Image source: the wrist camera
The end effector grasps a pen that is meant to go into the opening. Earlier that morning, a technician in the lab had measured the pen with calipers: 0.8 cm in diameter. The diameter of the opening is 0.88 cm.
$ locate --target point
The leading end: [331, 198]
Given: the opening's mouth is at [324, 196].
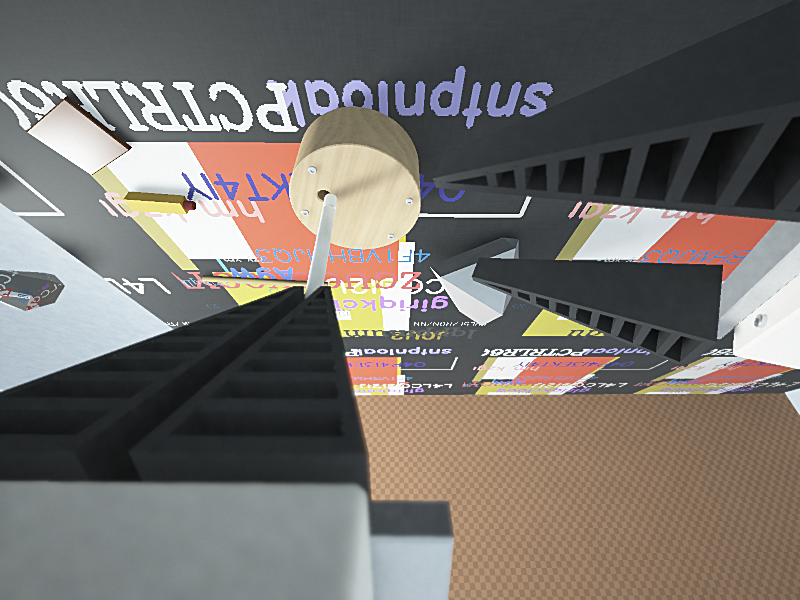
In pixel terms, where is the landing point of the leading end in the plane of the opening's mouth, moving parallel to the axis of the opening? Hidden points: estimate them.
[331, 197]
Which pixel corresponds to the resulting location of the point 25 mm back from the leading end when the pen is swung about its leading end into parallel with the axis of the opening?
[326, 225]
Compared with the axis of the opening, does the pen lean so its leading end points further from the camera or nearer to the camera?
Further
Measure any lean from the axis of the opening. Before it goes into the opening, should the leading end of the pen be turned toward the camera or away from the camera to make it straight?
toward
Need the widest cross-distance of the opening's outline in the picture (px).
14
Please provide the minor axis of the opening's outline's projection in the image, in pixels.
11
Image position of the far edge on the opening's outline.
[323, 201]
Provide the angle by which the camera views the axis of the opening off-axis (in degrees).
40.7
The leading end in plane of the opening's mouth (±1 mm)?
Yes
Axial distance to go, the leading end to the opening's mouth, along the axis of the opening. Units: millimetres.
0.4 mm
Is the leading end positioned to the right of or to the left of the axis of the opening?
Right
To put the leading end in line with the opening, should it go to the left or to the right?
Left
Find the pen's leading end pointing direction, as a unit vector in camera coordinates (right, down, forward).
[-0.03, -0.80, 0.60]
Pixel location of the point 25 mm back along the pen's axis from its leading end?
[326, 223]
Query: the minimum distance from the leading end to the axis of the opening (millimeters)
4.2
